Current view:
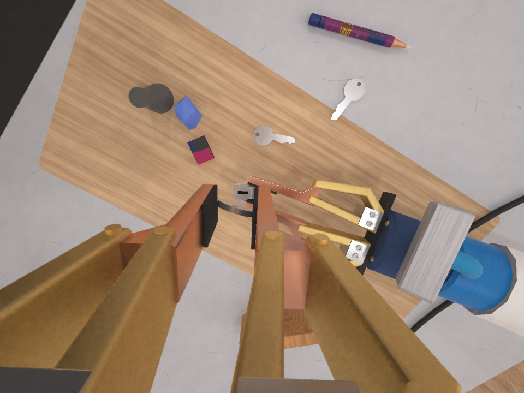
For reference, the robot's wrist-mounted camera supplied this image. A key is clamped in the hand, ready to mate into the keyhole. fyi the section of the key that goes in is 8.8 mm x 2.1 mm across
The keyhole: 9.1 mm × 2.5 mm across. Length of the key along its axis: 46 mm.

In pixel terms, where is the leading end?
[240, 200]
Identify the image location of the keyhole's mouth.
[242, 192]
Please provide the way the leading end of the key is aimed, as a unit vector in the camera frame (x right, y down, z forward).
[0.00, -0.08, 1.00]
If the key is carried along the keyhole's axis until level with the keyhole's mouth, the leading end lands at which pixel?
[244, 194]
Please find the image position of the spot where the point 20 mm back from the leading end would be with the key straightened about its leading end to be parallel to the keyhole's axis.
[238, 204]
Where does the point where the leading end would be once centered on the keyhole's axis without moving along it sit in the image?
[238, 197]
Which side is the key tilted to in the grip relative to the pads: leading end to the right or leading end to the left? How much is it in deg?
0°
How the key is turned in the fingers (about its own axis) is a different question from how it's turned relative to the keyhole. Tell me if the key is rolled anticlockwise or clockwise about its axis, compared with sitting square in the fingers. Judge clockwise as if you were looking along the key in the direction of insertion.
Clockwise
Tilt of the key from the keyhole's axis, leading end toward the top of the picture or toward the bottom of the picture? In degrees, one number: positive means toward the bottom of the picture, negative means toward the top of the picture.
0
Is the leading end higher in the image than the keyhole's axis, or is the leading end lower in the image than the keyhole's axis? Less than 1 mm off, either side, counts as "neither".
Lower
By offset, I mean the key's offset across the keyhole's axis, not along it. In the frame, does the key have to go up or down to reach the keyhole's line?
It has to go up in the frame.
